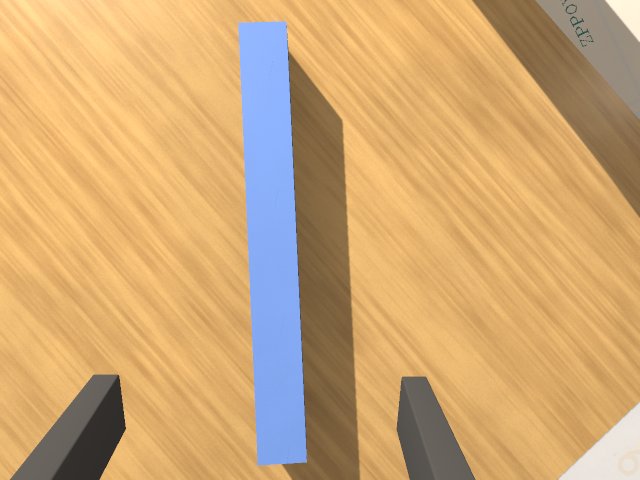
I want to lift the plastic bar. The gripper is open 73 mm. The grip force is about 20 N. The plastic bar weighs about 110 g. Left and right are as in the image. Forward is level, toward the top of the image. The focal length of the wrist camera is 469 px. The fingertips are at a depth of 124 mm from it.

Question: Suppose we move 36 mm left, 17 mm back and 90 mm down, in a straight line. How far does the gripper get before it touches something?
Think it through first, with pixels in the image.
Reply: Path of the gripper's tip: (262, 403) to (198, 377)
Height above the table: 111 mm to 21 mm
After 85 mm, a finger hits the plastic bar at (290, 396).
Answer: About 85 mm
